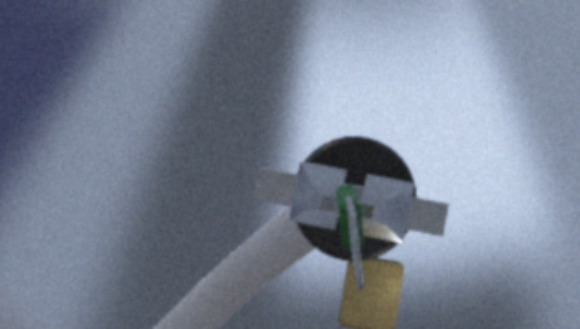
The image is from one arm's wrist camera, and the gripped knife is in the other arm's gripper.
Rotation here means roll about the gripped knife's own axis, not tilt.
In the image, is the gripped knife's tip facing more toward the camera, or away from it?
Toward
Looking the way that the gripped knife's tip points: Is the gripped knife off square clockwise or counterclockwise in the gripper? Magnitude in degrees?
17° clockwise
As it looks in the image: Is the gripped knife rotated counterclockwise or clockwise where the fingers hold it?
Counterclockwise
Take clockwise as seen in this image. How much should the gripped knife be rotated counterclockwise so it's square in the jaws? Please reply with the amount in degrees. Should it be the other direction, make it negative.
-17
